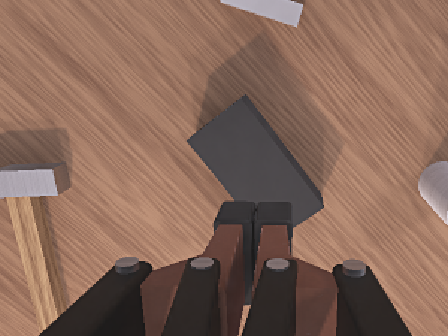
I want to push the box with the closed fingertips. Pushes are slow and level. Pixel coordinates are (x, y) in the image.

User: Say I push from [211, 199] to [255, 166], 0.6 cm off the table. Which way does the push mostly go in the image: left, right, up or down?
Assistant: right

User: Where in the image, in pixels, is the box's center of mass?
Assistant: [258, 168]

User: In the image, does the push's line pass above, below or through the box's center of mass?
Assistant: Through it

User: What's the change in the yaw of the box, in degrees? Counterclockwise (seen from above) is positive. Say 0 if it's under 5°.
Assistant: 0
